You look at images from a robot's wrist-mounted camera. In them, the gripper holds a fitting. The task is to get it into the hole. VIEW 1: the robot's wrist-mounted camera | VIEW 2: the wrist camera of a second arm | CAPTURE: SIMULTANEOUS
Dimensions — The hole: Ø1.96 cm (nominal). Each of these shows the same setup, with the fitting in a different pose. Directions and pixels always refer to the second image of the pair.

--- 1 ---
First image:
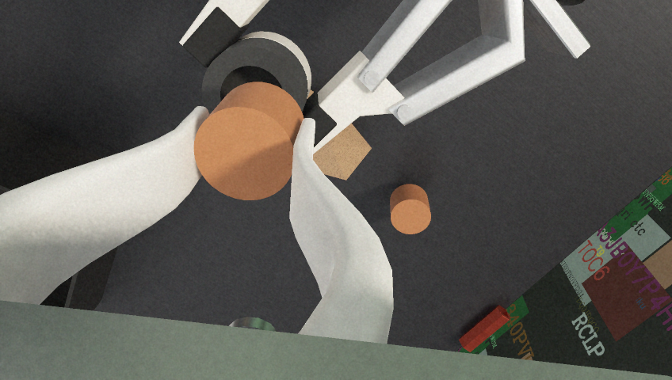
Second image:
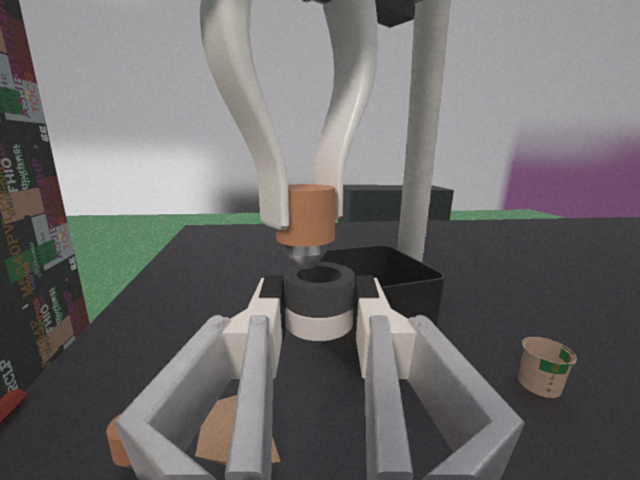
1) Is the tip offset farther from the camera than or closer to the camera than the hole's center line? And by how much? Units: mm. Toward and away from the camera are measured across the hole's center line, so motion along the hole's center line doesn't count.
2.5 mm closer
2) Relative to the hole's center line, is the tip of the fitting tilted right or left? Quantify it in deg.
0°

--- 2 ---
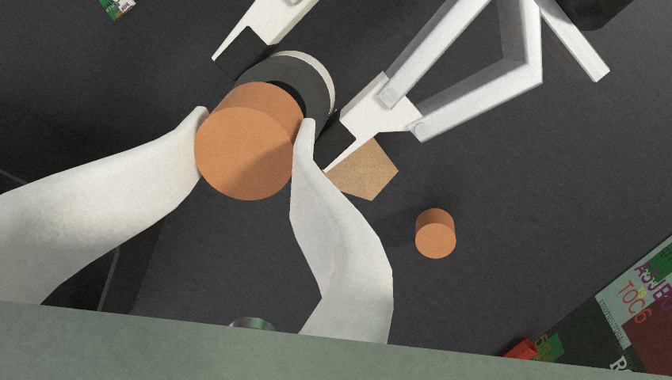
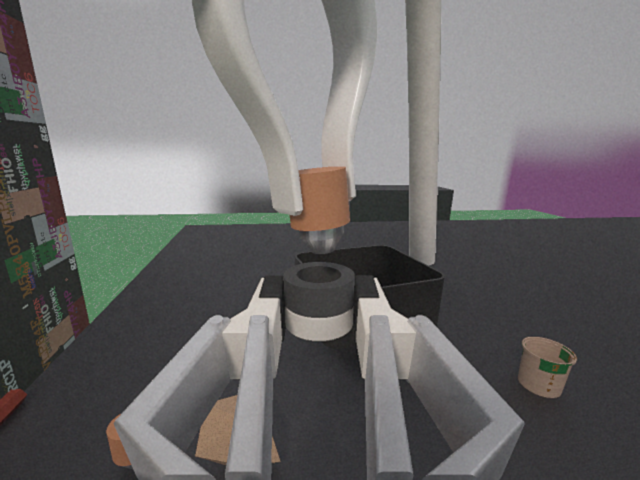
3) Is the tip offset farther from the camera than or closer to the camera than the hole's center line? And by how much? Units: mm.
3.1 mm closer
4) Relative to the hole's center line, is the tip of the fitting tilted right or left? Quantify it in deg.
6° right

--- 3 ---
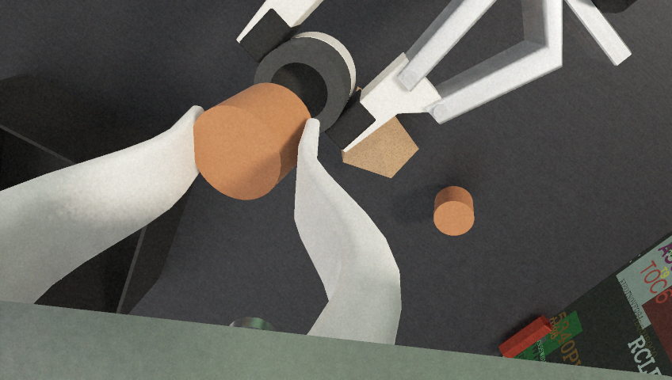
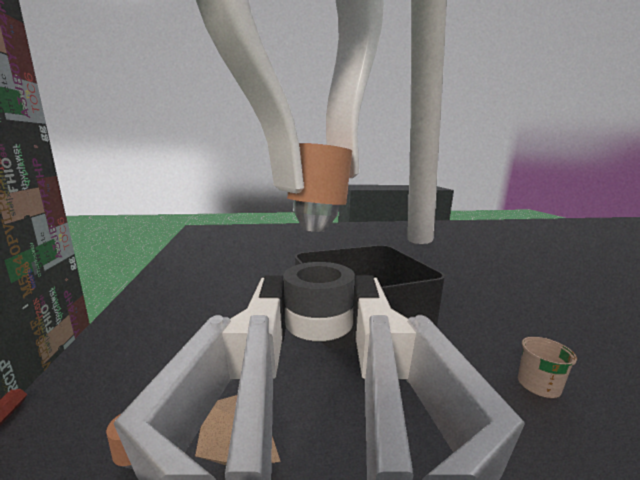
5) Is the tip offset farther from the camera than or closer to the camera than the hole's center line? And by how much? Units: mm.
1.9 mm closer
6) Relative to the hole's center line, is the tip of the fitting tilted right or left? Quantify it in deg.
6° left

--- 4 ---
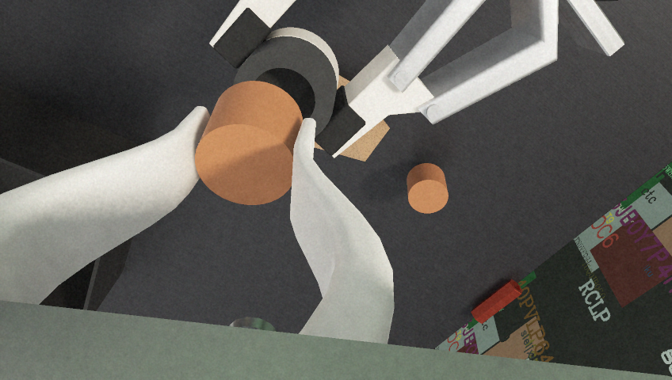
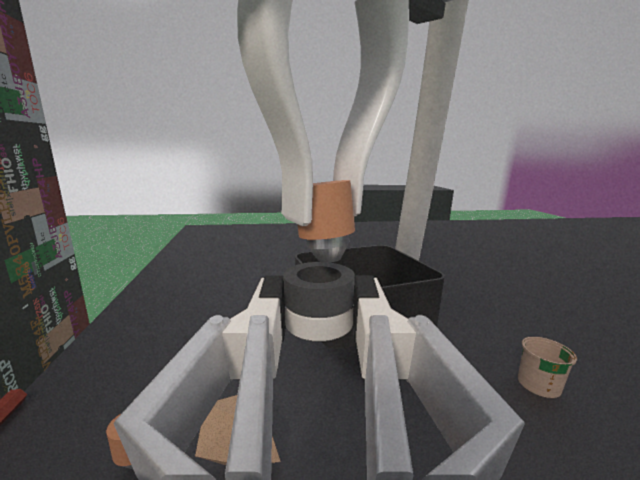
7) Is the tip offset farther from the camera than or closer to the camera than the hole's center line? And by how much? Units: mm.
1.2 mm farther
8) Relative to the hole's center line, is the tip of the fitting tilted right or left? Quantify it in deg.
6° right

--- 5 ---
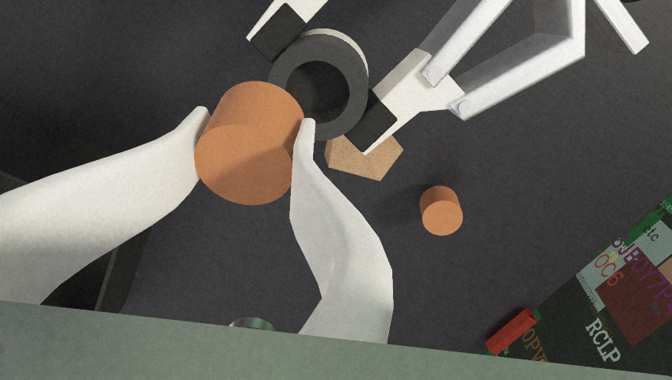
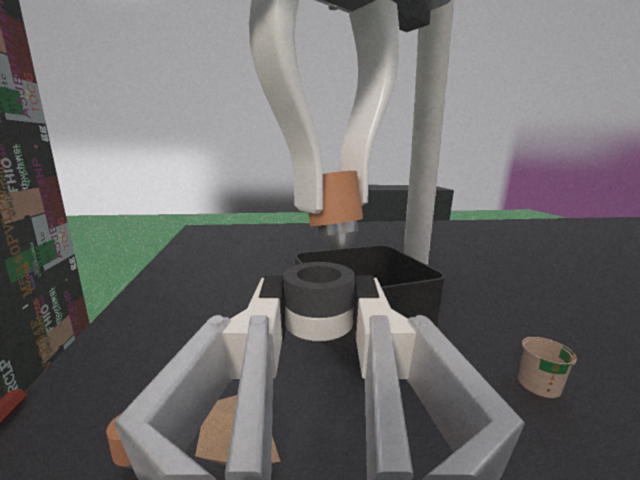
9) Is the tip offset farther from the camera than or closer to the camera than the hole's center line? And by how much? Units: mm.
9.3 mm farther
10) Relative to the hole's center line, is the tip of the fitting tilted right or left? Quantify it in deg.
8° right

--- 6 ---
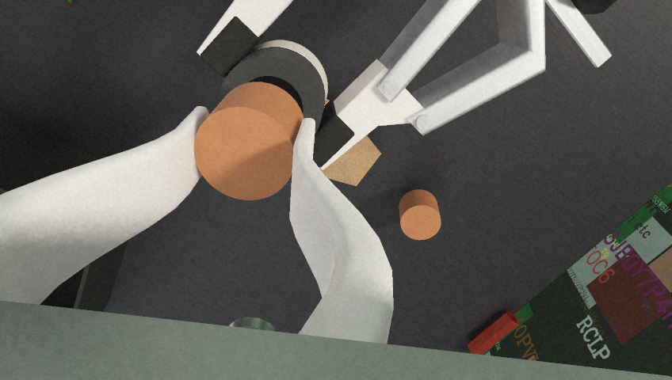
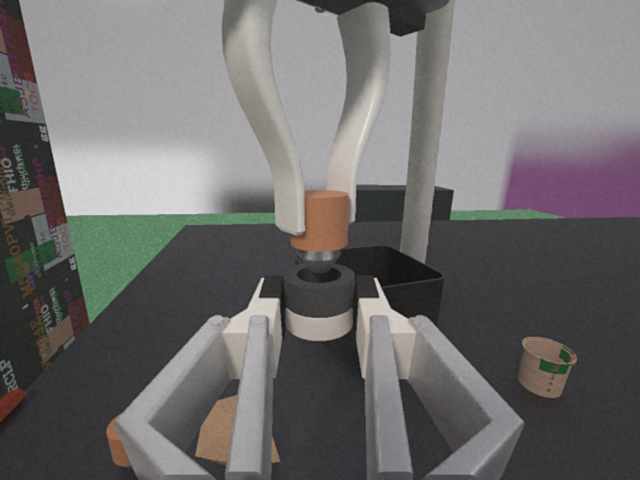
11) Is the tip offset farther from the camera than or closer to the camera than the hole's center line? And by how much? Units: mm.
0.0 mm
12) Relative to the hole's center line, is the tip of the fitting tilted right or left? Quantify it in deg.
0°
